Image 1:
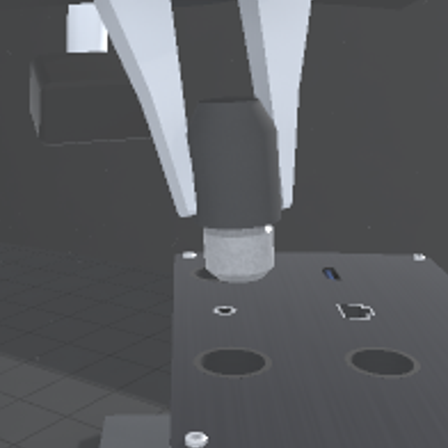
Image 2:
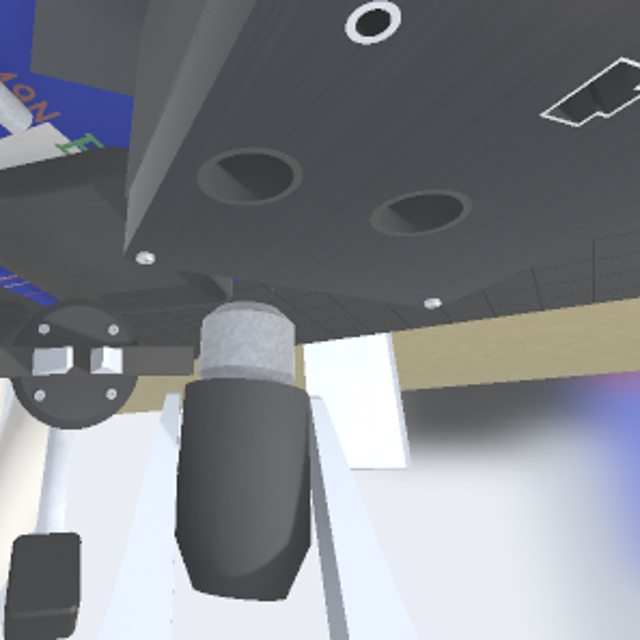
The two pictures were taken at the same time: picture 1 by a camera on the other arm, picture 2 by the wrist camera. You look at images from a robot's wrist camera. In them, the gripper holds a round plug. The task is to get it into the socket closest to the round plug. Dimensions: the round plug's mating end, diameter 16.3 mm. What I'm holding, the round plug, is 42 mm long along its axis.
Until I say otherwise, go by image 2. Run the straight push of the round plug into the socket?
No. Swing the round plug's tail end 3° right, pivoting on its tip. Shift the round plug 0.9 mm right and 5.7 mm toward the camera. Then push it straight in.

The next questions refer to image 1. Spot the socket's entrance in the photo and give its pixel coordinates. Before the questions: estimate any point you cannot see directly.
[232, 361]

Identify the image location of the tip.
[240, 274]

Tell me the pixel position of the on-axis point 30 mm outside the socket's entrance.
[232, 249]

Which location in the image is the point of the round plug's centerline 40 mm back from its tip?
[229, 108]

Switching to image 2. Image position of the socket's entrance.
[249, 178]

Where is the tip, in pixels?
[248, 312]

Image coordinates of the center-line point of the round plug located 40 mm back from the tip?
[239, 575]

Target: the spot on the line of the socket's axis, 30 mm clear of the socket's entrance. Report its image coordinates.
[254, 329]

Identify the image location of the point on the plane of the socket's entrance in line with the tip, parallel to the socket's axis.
[245, 194]

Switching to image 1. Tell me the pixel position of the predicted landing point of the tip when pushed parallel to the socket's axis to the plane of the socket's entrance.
[240, 370]
